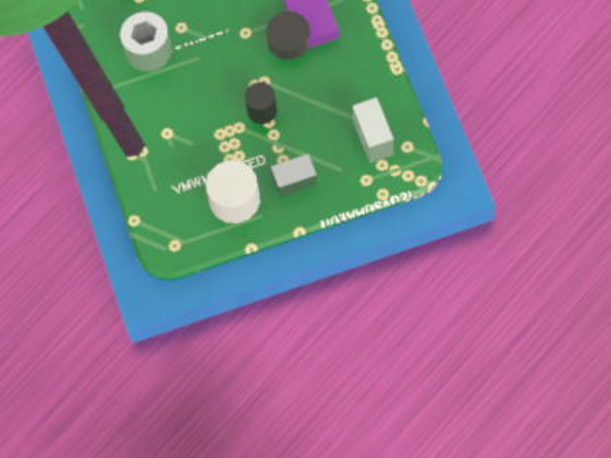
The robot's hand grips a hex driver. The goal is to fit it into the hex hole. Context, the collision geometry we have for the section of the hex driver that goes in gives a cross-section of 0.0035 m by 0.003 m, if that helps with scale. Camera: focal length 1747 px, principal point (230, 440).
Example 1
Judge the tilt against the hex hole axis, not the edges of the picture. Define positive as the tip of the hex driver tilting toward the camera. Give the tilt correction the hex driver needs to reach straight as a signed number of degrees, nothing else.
-2.3
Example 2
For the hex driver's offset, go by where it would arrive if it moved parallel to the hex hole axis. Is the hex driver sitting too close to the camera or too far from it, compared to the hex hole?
Too close
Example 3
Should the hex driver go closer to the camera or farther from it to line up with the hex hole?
Farther
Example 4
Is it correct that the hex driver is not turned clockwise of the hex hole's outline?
No
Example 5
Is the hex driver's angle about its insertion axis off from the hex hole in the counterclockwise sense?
No.
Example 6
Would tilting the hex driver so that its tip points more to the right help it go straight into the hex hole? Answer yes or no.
no
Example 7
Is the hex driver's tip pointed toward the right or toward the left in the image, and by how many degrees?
Toward the right, 7.3°
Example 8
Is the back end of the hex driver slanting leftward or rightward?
It slants leftward.
